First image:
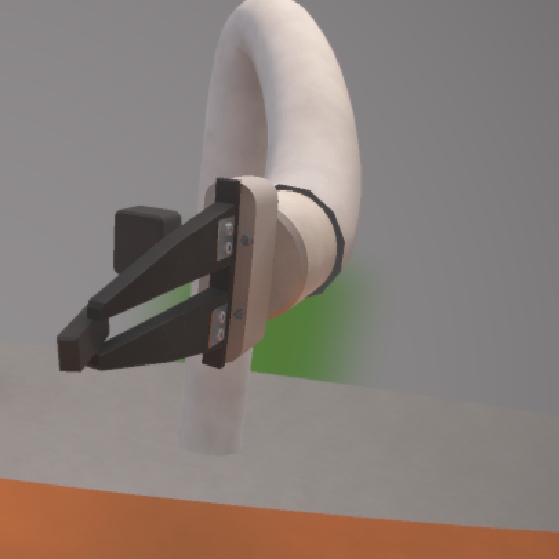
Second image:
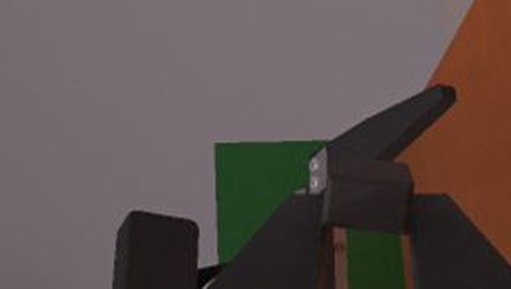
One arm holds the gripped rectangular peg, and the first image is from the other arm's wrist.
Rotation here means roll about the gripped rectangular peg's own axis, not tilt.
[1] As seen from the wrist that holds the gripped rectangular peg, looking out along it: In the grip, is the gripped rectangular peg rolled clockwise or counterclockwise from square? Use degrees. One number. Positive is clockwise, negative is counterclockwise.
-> 6
